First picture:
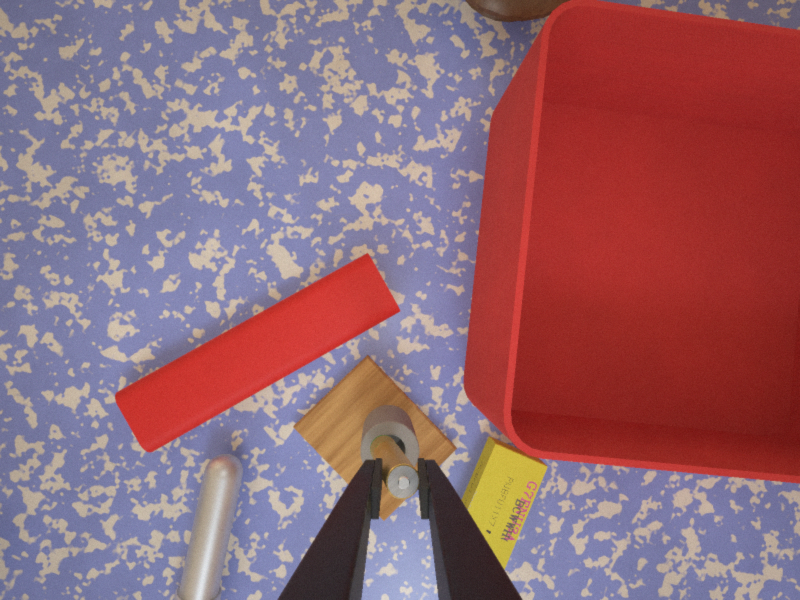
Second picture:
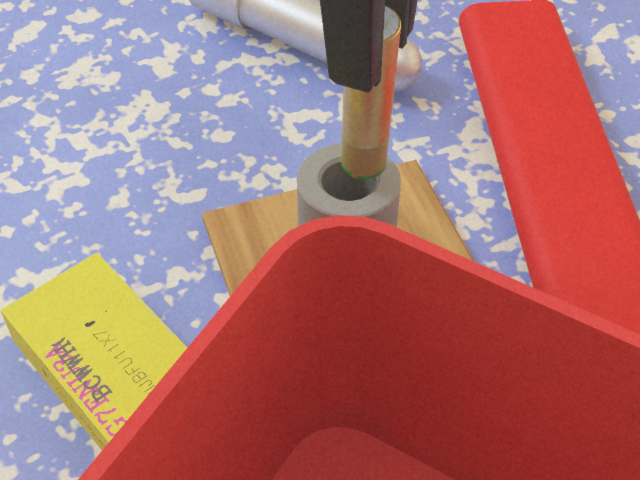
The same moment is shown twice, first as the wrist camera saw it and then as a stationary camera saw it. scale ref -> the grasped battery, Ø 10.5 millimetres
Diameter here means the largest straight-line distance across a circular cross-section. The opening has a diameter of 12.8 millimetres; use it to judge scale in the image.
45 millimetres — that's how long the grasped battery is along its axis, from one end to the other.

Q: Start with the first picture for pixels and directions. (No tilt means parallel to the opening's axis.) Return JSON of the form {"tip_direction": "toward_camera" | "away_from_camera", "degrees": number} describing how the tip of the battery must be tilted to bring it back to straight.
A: {"tip_direction": "toward_camera", "degrees": 3}

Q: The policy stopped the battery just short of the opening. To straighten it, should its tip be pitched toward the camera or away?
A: Its tip should be pitched toward the camera.

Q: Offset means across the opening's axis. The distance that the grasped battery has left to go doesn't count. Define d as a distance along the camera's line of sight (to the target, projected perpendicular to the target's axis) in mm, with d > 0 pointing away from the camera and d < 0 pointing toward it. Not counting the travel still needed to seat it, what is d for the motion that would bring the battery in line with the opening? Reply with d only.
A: 3

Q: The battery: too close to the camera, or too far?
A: Too close

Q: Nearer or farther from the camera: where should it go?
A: farther

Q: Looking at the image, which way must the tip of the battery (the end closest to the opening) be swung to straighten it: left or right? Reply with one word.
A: right

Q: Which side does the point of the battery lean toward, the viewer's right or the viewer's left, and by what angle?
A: The viewer's left, 7°

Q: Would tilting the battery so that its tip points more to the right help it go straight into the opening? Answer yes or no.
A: yes

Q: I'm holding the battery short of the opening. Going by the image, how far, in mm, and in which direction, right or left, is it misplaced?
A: 3 mm, left
